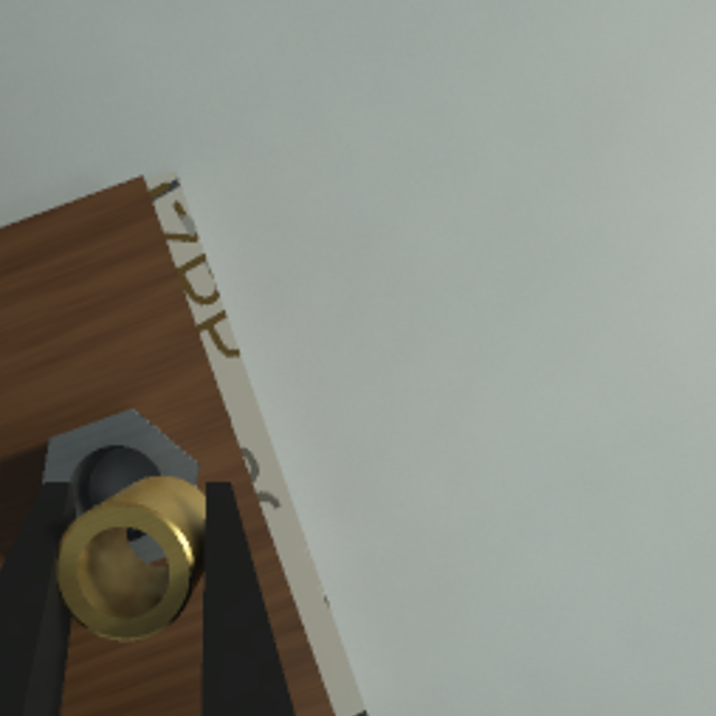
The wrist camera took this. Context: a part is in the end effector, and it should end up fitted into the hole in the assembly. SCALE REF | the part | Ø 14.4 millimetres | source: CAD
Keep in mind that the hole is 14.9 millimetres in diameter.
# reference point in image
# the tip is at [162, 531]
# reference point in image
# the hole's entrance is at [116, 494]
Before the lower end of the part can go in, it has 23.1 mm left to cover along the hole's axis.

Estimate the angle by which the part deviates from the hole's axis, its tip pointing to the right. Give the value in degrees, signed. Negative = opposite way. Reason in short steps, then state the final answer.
Tip at [162, 531]
20 mm back along its center line: [138, 556]
If it were straight, that would be at [152, 545]
The difference has a component of 14.0 px to the left
At about 9.05 px/mm, that's 14.0 / 9.05 = 1.5 mm
Its tail end leans asin(1.5 / 20) = 4° that way, so its tip points to the right
Answer: 4
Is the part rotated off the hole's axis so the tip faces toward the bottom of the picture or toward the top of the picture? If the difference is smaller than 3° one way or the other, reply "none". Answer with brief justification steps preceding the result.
Tip at [162, 531]
20 mm back along its center line: [138, 556]
If it were straight, that would be at [152, 545]
The difference has a component of 11.8 px toward the bottom of the picture
At about 9.01 px/mm, that's 11.8 / 9.01 = 1.3 mm
Its tail end leans asin(1.3 / 20) = 4° that way, so its tip points toward the top of the picture
Answer: up
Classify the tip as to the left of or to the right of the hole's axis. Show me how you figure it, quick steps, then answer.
Tip at [162, 531], hole at [116, 494]
Gap along the axis ≈ 23.1 mm
Pushed straight in, it lands at [170, 519]
Its miss has a component of 53.7 px to the right
Scale that way ≈ 6.61 px/mm
Offset = 53.7 / 6.61 = 8.1 mm
Answer: right
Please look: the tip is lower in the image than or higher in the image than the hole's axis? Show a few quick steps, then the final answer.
Tip at [162, 531], hole at [116, 494]
Gap along the axis ≈ 23.1 mm
Pushed straight in, it lands at [170, 519]
Its miss has a component of 24.6 px toward the bottom of the picture
Scale that way ≈ 6.6 px/mm
Offset = 24.6 / 6.6 = 3.7 mm
Answer: lower
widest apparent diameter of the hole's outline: 98 px
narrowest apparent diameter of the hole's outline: 97 px
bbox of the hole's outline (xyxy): [67, 445, 165, 543]
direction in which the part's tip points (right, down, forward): [0.08, -0.14, 0.99]
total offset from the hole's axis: 8.9 mm
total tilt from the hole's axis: 6°
